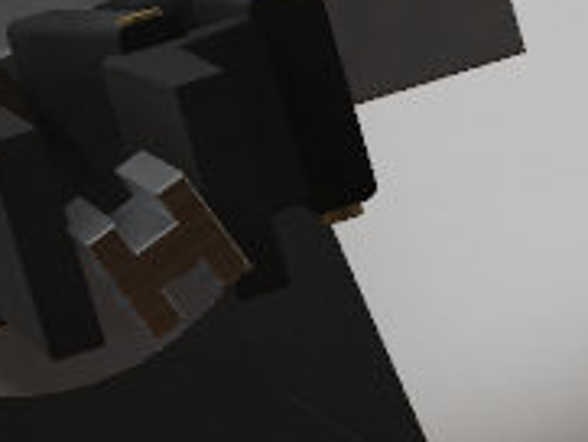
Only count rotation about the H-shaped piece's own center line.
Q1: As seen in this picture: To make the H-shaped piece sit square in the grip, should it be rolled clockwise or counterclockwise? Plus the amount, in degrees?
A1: clockwise, 19°
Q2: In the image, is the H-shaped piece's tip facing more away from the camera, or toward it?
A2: toward
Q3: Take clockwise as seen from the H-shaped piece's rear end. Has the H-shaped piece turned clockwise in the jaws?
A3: yes
